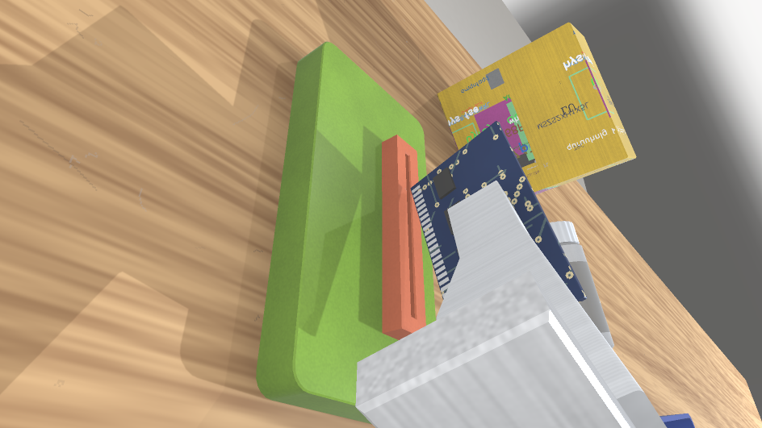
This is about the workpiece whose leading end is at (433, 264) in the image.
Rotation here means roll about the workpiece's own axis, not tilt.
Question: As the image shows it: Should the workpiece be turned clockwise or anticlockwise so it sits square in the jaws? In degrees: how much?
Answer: Clockwise, 26°

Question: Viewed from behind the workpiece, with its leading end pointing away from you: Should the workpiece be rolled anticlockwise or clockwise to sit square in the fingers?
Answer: Clockwise

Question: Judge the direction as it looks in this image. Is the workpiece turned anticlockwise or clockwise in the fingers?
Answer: Anticlockwise

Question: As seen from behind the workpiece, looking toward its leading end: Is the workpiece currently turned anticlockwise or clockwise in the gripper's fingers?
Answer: Anticlockwise
